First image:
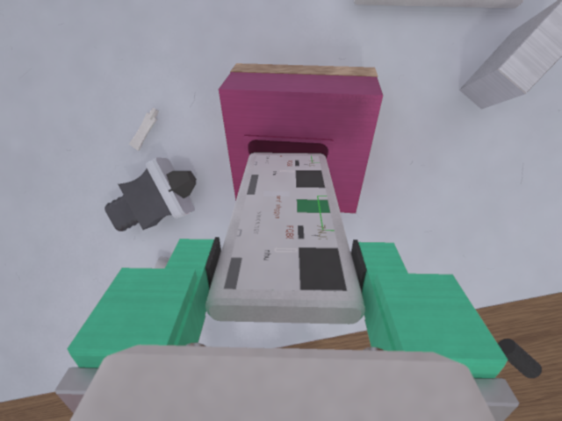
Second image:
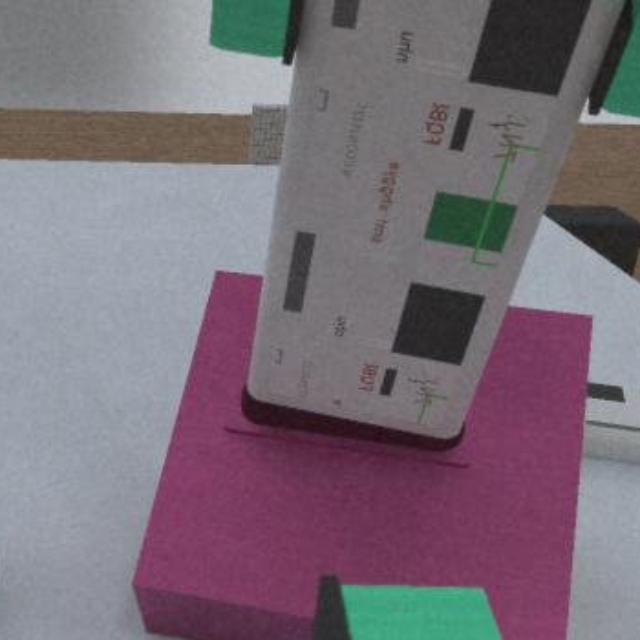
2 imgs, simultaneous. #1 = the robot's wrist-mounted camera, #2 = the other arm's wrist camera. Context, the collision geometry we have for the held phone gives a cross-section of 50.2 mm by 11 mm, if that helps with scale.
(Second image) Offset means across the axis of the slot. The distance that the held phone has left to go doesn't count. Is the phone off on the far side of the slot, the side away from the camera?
No
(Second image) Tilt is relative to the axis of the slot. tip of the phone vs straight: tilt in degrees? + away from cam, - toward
-9°
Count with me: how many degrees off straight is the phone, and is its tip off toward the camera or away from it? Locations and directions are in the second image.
9 degrees, toward the camera.
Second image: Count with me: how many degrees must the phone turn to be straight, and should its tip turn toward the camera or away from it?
9 degrees, away from the camera.
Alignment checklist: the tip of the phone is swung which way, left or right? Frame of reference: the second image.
left
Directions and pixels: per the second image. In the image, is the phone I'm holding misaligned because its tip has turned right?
No
